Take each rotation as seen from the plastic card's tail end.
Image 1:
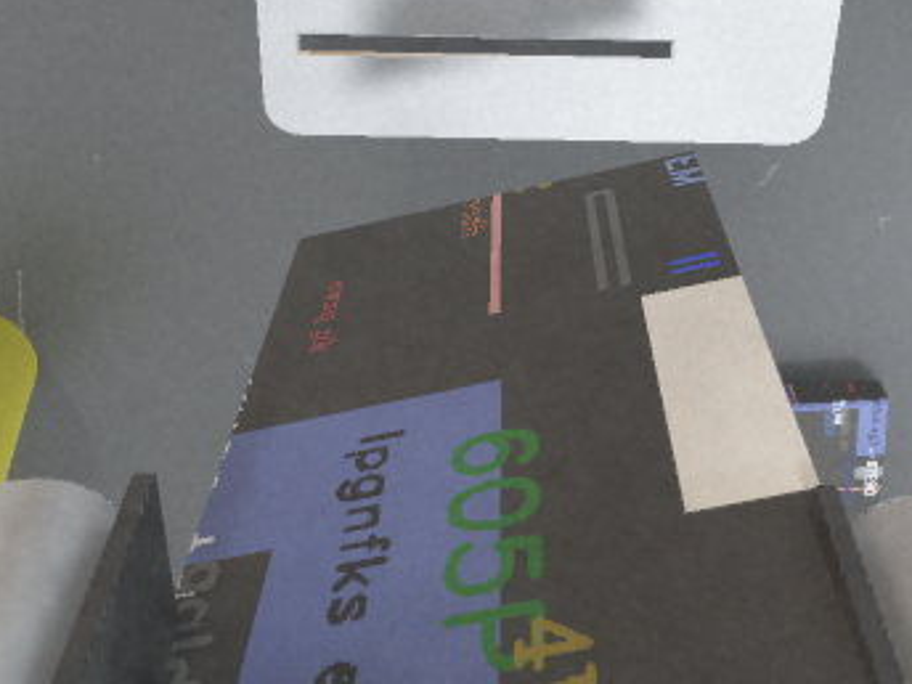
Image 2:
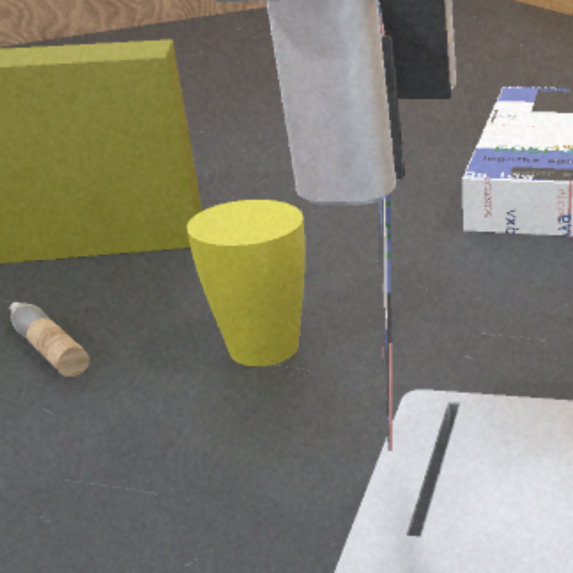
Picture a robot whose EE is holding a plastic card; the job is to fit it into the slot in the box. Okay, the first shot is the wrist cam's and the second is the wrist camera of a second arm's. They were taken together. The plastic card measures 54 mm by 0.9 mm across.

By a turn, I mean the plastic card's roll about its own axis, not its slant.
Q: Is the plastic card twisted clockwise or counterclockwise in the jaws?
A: Counterclockwise

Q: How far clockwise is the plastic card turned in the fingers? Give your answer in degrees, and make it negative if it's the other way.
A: -15
